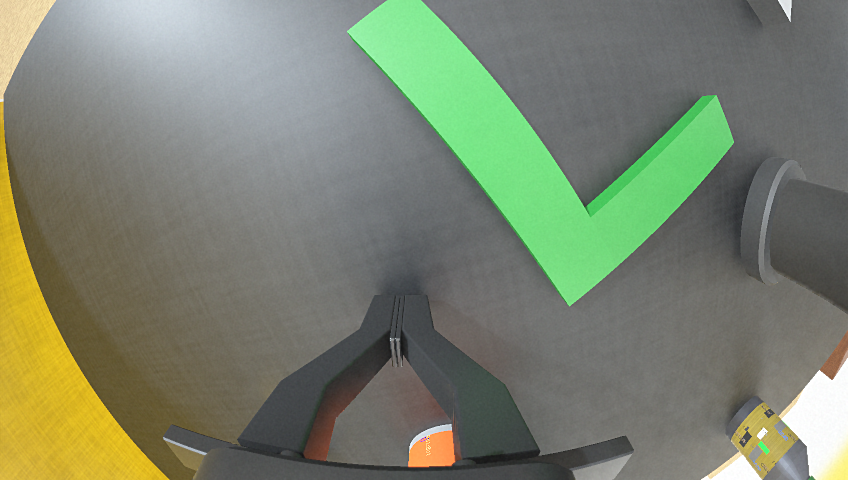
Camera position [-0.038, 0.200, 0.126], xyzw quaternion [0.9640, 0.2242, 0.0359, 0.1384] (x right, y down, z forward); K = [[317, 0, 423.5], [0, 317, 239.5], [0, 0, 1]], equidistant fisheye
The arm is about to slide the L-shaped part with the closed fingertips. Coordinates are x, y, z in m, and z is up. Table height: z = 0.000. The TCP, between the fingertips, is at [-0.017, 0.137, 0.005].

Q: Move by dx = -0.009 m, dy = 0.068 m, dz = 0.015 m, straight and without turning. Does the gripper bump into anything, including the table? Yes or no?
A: No

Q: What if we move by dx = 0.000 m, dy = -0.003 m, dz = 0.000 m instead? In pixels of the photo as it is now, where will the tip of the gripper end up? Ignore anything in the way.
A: [398, 312]

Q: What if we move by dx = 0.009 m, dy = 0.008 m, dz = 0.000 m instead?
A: [427, 302]
